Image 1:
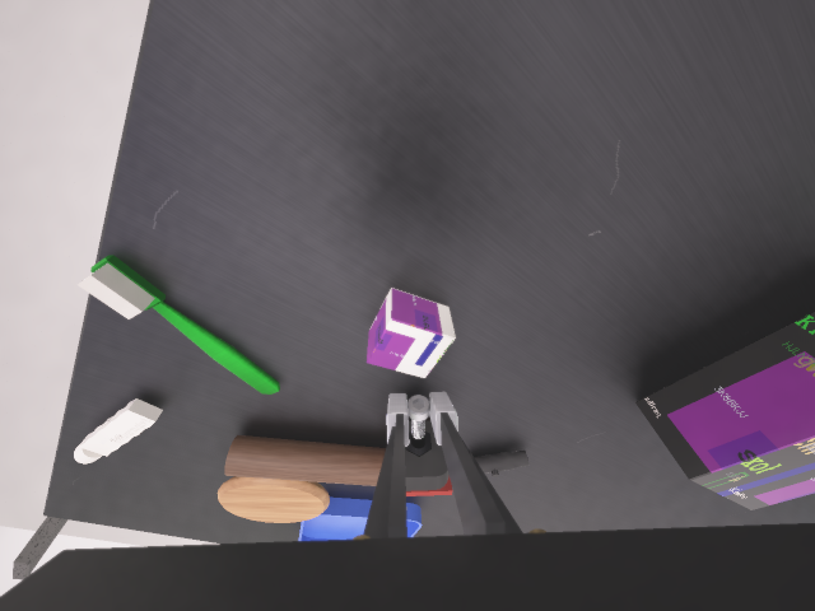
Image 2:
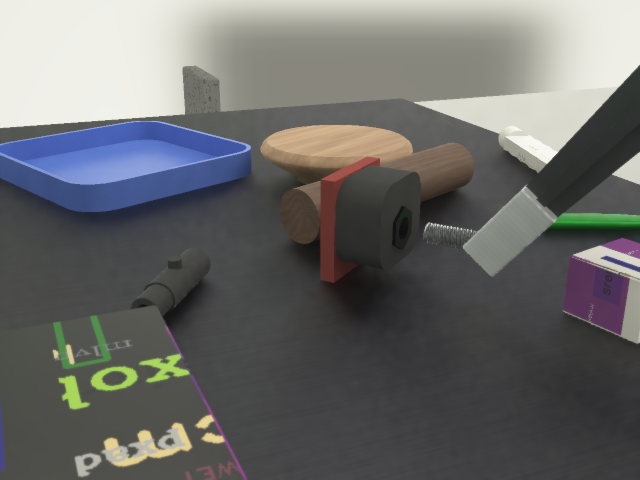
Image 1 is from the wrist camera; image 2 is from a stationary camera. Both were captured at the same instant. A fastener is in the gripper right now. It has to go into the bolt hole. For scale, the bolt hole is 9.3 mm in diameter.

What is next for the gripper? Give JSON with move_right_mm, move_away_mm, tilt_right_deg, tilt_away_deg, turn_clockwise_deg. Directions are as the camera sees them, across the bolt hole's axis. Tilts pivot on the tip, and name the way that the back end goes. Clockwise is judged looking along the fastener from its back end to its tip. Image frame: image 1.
{"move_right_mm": 0.2, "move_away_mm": 0.0, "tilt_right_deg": 0, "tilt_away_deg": 0, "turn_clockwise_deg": 0}

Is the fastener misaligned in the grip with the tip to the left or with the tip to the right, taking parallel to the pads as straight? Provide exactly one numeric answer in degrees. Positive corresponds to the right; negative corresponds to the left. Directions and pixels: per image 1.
0
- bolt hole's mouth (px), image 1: (418, 441)
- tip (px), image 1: (418, 432)
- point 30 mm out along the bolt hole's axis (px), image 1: (419, 413)
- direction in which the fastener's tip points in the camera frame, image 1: [0.02, 0.79, 0.62]
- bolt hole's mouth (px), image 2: (403, 228)
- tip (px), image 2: (427, 232)
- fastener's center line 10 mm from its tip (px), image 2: (452, 237)
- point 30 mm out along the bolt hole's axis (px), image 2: (479, 241)
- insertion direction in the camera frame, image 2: [-0.87, -0.17, 0.46]
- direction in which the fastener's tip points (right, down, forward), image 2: [-0.87, -0.18, 0.46]
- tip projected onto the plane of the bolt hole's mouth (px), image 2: (404, 228)
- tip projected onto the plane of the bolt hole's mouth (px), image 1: (418, 441)
